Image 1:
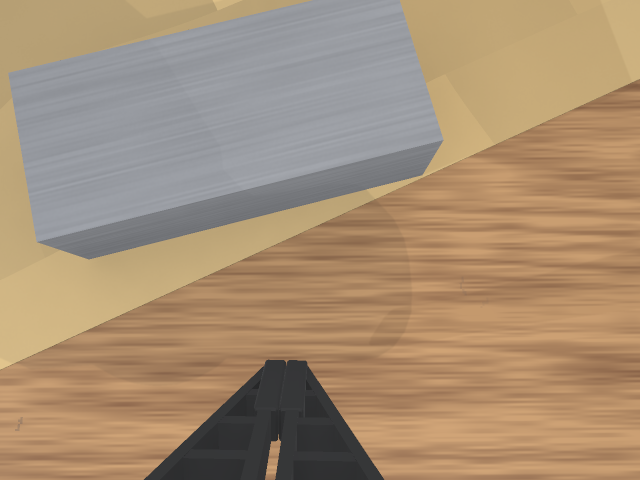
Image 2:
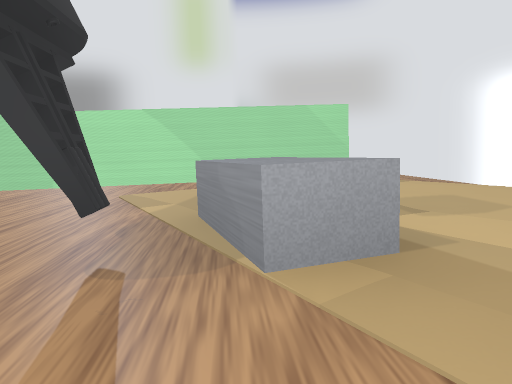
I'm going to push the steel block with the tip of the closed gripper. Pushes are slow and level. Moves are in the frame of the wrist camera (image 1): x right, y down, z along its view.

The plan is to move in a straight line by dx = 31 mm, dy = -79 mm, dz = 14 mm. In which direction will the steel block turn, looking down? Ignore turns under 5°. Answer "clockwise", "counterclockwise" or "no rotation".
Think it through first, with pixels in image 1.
The push goes from (286, 373) to (392, 96).
In image 1, it goes mostly up.
The center of mass is at (232, 128).
The push's line passes right of the center of mass.
Pushing up, right of the center of mass, turns it counterclockwise.
Answer: counterclockwise
